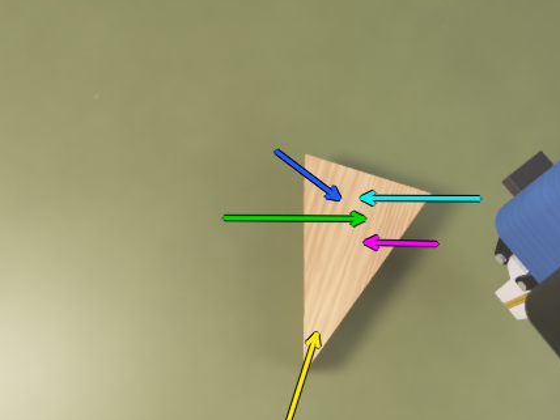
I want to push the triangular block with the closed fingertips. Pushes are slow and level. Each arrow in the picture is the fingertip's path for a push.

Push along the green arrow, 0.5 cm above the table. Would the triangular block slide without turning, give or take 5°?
No.
